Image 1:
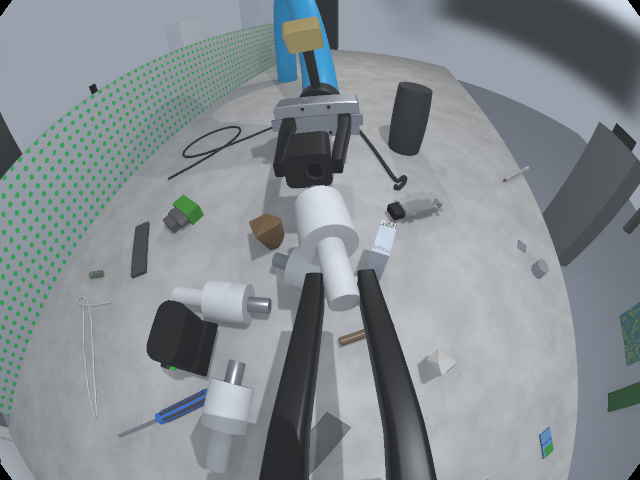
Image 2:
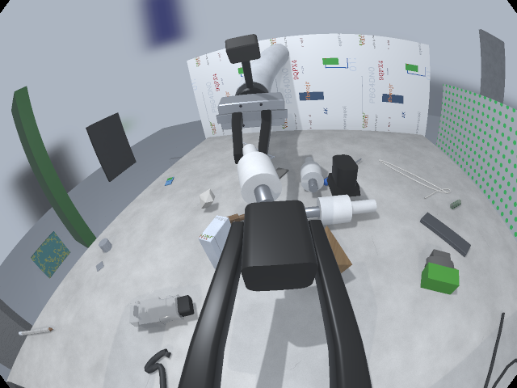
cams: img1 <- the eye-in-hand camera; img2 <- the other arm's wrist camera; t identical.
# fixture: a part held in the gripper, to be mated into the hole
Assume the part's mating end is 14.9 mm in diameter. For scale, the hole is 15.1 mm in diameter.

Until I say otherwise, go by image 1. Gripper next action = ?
Swing the part's rear end 10 degrees left and 2 degrees farther from the camera, pivoting on its leading end. Move the part 6.5 mm closer to the camera. Then push it straight in.
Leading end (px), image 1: (315, 191)
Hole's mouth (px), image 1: (315, 171)
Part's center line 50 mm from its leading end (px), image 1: (326, 234)
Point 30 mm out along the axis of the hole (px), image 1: (314, 191)
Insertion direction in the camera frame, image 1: [0.00, -0.74, 0.67]
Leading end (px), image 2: (266, 205)
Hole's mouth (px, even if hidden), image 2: (266, 219)
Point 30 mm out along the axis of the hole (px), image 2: (265, 193)
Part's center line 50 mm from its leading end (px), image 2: (256, 173)
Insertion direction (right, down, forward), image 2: [0.00, 0.64, -0.77]
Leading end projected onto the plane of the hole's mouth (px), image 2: (267, 225)
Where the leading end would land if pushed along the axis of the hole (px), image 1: (315, 177)
